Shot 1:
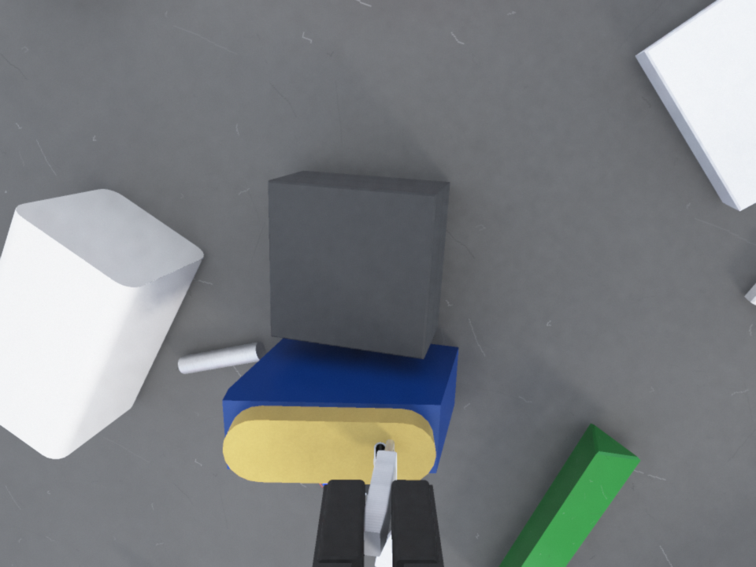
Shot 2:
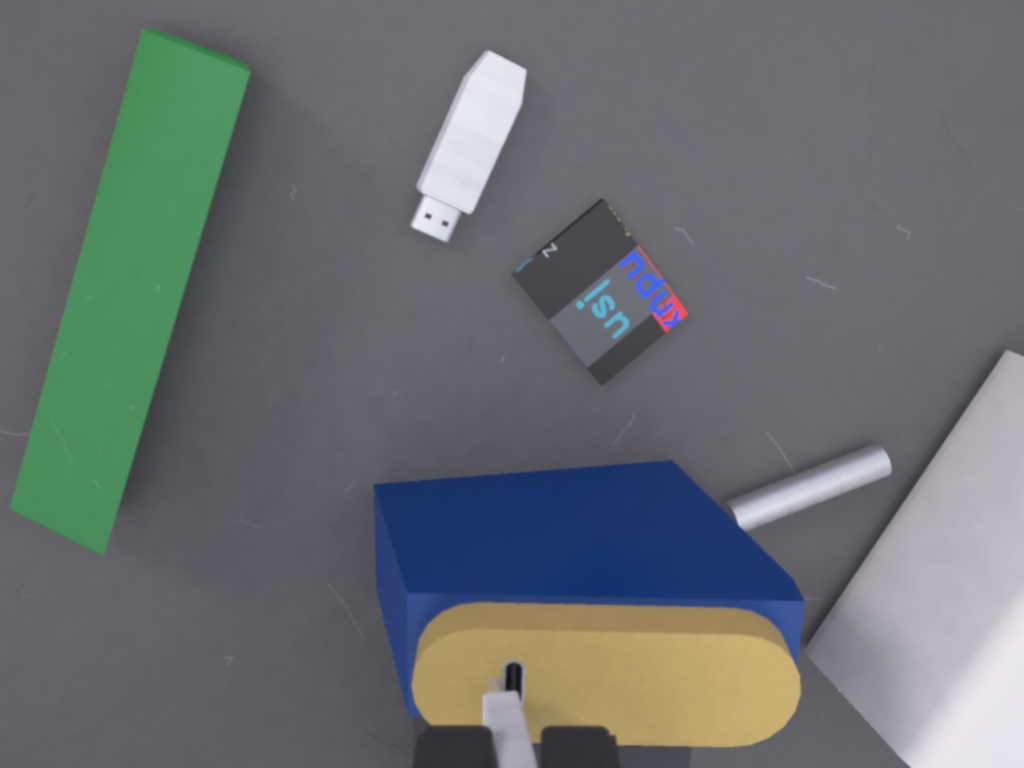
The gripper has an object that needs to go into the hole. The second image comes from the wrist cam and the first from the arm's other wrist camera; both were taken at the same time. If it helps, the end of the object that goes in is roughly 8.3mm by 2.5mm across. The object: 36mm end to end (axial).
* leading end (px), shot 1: (390, 450)
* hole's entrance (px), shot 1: (380, 455)
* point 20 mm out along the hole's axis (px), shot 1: (380, 499)
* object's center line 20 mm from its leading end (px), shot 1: (381, 497)
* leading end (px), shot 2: (495, 699)
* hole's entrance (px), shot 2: (513, 684)
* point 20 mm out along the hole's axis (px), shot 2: (512, 764)
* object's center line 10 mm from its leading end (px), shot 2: (502, 732)
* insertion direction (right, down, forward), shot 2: [0.01, -0.32, 0.95]
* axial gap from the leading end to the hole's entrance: 0.6 mm
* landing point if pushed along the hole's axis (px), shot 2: (495, 697)
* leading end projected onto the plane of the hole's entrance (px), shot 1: (390, 448)

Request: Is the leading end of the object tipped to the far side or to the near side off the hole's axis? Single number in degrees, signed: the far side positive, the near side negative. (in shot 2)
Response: 5.1

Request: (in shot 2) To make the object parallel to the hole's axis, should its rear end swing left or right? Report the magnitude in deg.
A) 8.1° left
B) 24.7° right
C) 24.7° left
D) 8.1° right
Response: A

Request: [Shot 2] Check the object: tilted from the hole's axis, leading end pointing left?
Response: yes

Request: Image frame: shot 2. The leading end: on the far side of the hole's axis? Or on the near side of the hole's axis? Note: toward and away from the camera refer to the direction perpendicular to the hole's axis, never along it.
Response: far side

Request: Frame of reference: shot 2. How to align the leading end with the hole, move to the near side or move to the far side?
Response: near side

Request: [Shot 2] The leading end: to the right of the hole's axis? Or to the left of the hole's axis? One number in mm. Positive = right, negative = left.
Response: -3.0

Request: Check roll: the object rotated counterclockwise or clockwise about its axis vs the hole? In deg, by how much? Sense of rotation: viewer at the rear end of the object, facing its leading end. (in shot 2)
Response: 1.2° counterclockwise

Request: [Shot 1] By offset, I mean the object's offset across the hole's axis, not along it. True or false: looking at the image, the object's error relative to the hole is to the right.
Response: True

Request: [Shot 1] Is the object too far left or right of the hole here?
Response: right

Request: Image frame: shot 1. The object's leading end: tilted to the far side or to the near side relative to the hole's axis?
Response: near side

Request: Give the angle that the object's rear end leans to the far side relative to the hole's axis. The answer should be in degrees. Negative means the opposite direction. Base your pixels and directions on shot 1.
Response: 4.7
